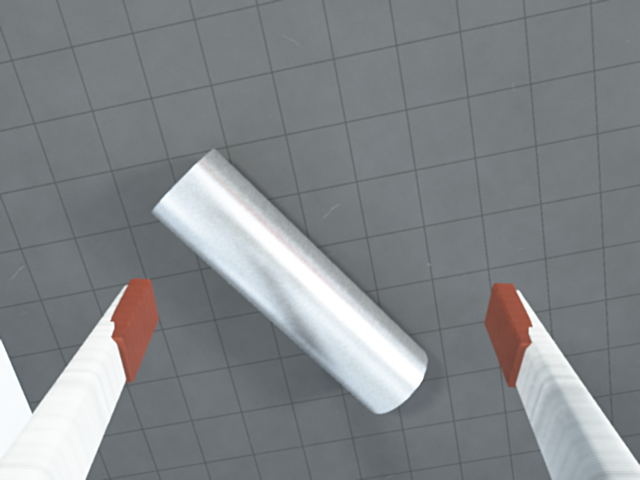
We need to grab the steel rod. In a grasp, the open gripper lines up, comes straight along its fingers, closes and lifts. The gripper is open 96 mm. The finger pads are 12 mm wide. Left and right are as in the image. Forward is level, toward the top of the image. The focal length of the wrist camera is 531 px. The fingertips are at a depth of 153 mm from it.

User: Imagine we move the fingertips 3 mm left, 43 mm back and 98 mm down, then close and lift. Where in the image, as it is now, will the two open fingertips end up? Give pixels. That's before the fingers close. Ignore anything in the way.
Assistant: (217, 299) and (413, 302)

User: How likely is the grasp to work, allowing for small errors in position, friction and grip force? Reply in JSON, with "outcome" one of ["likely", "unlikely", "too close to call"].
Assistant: {"outcome": "unlikely"}

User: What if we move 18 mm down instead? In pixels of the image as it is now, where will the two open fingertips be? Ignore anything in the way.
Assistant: (172, 276) and (471, 280)

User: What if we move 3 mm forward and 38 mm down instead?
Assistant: (187, 250) and (457, 253)

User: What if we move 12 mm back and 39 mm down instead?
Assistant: (190, 287) and (453, 290)

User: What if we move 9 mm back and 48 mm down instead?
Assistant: (195, 271) and (448, 274)
